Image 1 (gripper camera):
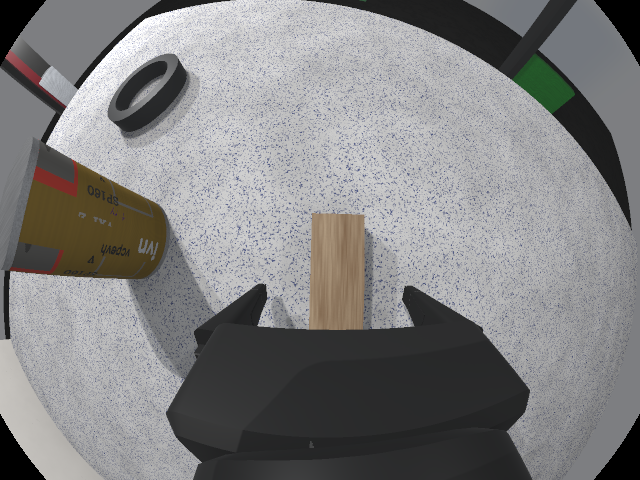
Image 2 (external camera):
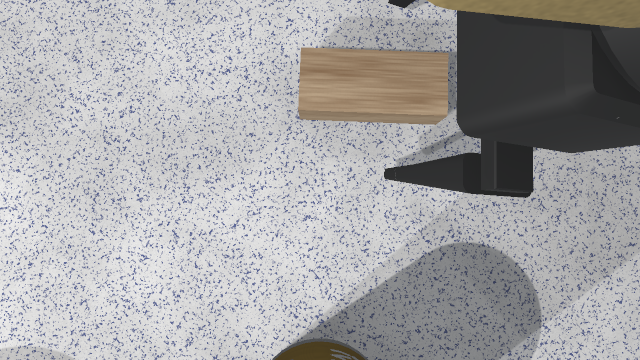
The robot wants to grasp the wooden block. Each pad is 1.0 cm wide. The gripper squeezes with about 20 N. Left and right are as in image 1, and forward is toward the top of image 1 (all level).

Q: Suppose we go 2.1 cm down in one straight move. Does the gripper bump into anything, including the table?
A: Yes
